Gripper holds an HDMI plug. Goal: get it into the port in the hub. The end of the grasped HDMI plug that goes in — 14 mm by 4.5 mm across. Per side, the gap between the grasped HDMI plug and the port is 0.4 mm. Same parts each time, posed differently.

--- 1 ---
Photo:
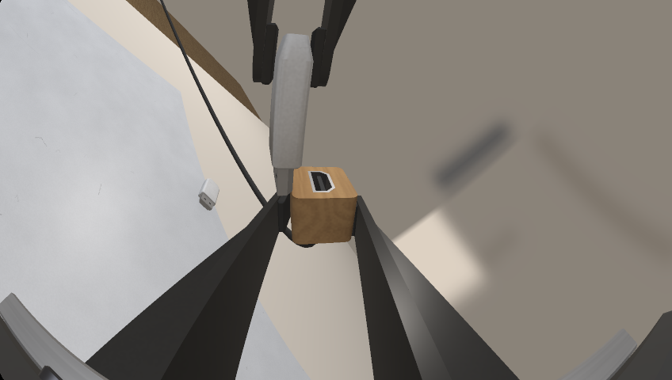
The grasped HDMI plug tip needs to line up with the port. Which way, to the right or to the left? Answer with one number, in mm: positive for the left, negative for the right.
-11.9
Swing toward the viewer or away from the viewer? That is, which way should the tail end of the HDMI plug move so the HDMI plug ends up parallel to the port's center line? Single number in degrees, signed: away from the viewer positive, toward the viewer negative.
6
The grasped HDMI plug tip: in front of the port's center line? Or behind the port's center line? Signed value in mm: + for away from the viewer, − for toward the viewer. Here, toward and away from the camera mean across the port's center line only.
-4.7
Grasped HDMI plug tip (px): [282, 183]

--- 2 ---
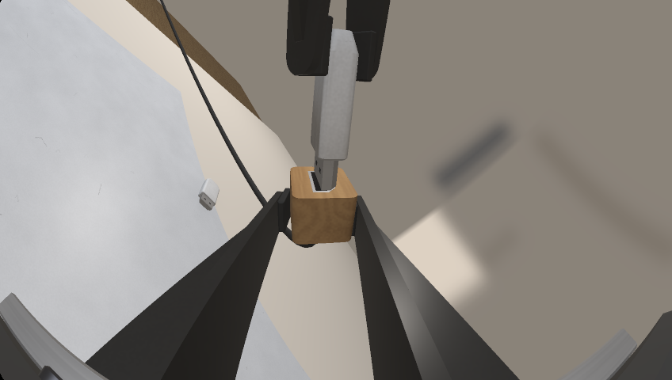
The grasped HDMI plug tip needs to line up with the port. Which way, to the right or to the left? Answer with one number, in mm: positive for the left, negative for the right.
1.1
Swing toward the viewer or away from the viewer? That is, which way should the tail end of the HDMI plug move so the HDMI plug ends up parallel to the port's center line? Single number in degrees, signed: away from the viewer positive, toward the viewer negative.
0
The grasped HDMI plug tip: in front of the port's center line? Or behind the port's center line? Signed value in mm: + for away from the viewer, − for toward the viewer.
-5.5
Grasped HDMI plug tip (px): [324, 180]

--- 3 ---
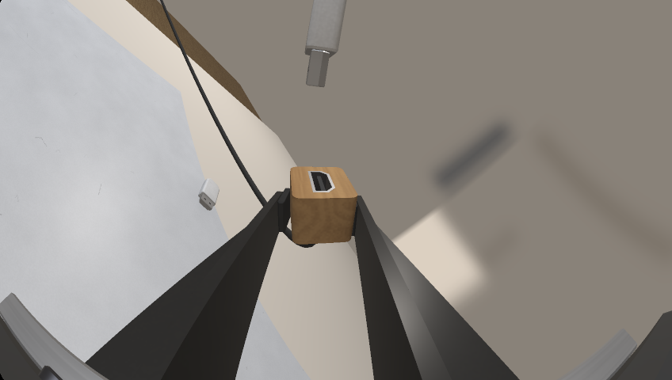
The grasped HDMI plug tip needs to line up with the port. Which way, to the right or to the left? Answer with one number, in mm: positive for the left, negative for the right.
-3.9
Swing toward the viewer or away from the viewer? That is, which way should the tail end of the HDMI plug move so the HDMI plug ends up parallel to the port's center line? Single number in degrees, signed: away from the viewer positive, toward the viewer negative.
0
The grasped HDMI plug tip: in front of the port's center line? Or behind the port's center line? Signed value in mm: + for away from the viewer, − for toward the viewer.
-4.4
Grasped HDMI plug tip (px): [314, 85]

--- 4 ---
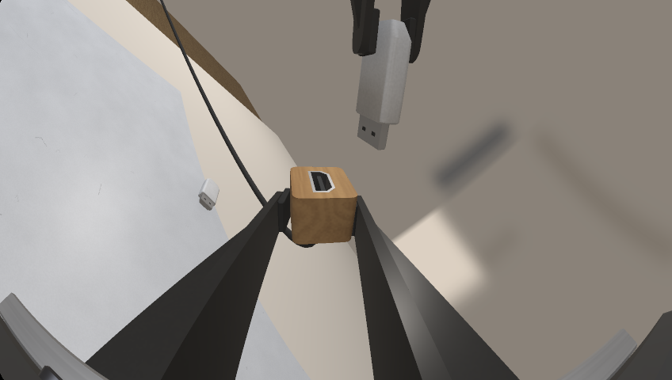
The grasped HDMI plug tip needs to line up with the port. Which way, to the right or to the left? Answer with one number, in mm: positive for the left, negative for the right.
15.5
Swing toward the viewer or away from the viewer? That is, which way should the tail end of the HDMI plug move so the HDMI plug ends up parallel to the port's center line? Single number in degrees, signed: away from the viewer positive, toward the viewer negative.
4
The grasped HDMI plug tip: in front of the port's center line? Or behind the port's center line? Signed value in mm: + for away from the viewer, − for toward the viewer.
11.4
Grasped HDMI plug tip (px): [372, 142]

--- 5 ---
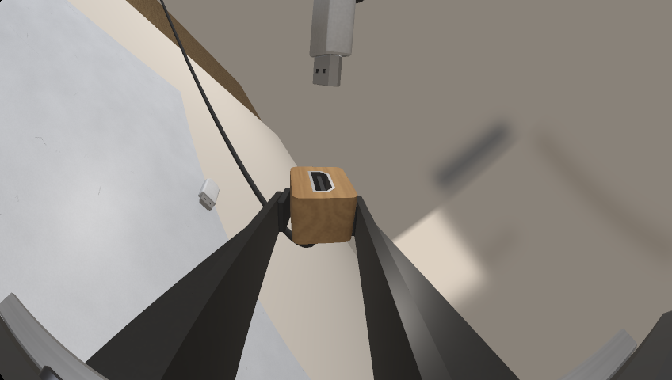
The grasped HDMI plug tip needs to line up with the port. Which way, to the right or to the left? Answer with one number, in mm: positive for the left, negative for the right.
-0.6
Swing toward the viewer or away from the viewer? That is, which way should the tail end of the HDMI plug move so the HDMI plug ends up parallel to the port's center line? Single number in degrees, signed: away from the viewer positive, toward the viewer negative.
1
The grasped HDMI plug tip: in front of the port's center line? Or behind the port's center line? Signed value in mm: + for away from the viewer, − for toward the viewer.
4.2
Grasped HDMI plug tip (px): [326, 85]

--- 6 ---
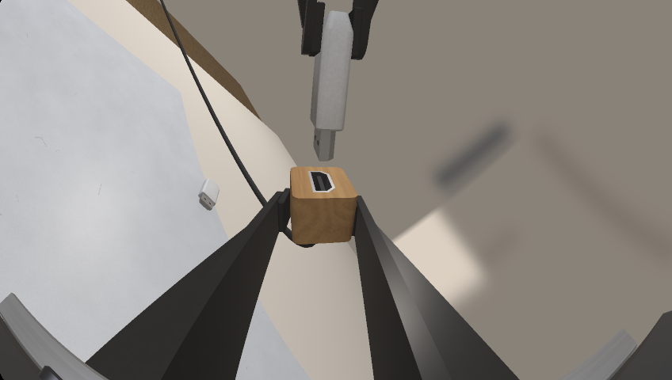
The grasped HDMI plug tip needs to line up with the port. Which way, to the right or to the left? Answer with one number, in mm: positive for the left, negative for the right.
0.0
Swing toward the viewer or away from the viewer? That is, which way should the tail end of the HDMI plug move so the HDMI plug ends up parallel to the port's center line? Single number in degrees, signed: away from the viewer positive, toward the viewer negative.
0
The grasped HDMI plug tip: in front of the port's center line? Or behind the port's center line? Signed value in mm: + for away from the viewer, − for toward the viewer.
0.0
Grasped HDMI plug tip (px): [323, 153]
